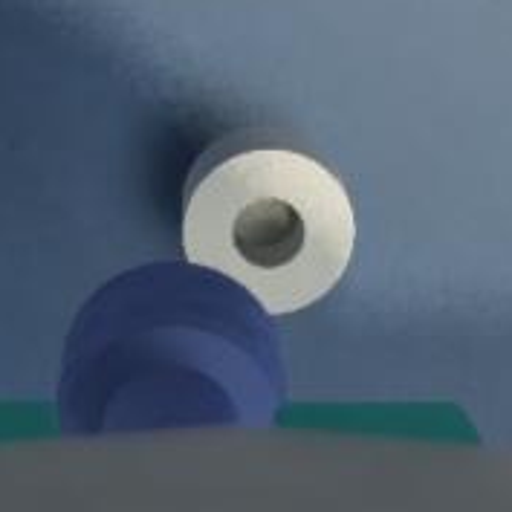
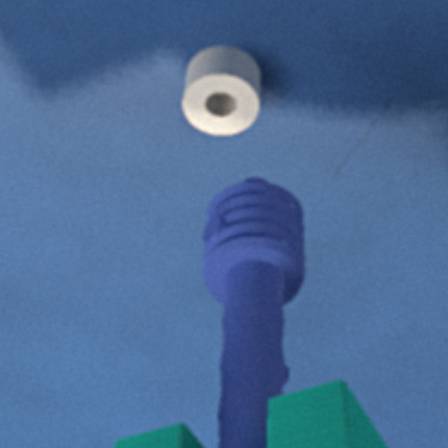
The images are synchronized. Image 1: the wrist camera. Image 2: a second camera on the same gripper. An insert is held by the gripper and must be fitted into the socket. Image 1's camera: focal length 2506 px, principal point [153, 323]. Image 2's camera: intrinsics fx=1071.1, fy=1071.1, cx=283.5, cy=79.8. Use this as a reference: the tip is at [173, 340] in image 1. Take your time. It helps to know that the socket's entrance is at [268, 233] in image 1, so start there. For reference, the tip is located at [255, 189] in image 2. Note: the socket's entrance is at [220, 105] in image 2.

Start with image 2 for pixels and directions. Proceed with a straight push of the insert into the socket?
No. Move the insert 0.64 cm left and 0.41 cm away from the camera. Then slide it straight in.
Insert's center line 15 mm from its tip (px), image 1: [172, 413]
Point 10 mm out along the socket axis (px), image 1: [275, 269]
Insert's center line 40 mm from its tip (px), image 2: [251, 415]
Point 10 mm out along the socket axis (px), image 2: [217, 142]
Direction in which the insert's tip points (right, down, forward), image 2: [-0.01, -0.60, 0.80]
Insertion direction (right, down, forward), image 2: [0.01, -0.60, 0.80]
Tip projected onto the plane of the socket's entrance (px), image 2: [259, 88]
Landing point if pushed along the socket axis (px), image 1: [168, 238]
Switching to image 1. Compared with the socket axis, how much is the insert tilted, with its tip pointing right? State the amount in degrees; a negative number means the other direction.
1
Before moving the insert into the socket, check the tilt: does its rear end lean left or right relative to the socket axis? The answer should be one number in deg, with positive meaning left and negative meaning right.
1
